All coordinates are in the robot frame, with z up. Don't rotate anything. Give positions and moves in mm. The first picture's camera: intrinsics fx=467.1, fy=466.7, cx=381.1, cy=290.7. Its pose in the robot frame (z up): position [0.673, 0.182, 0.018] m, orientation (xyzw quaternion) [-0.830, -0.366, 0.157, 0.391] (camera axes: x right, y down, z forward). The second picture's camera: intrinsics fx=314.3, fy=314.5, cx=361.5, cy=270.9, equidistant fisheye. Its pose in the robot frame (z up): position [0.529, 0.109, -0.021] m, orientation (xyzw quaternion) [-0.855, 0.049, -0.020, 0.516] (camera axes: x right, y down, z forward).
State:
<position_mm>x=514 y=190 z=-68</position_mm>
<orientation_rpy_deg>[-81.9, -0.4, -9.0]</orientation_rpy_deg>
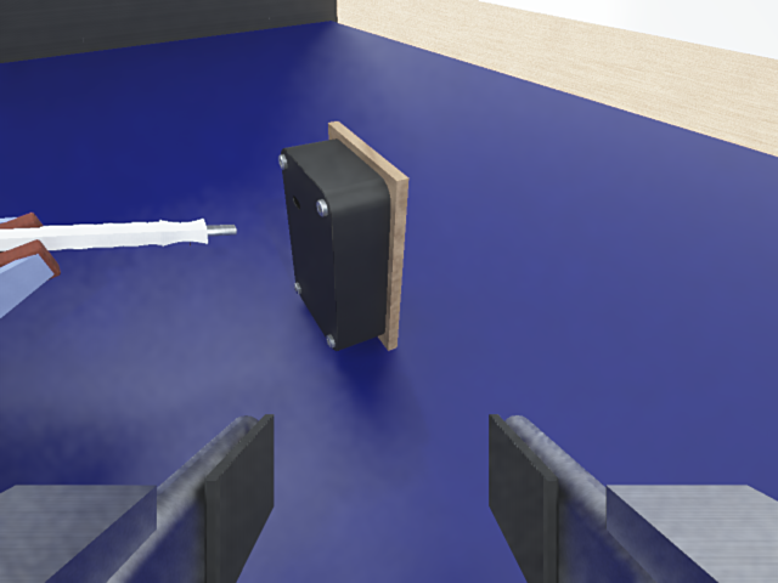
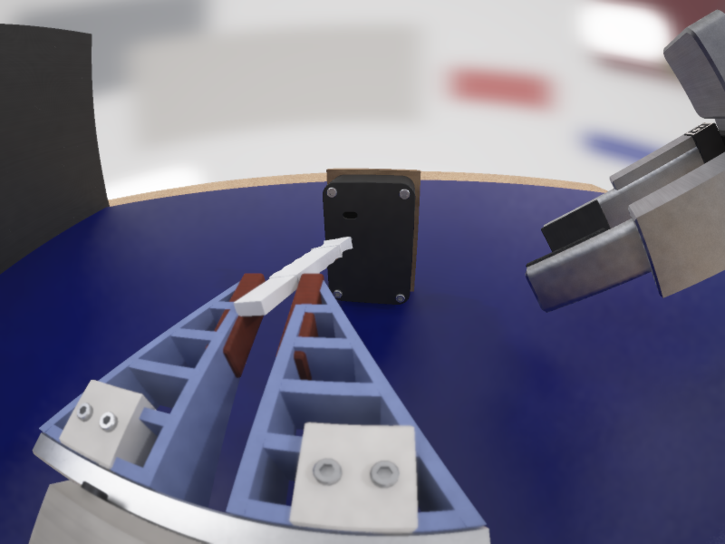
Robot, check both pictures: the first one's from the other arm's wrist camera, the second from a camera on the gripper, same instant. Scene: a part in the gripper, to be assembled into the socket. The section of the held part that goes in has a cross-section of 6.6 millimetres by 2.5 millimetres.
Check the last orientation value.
[-81.9, -0.4, -9.0]
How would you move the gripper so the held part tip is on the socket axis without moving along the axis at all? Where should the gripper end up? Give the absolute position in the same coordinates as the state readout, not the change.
x=512 y=191 z=-64
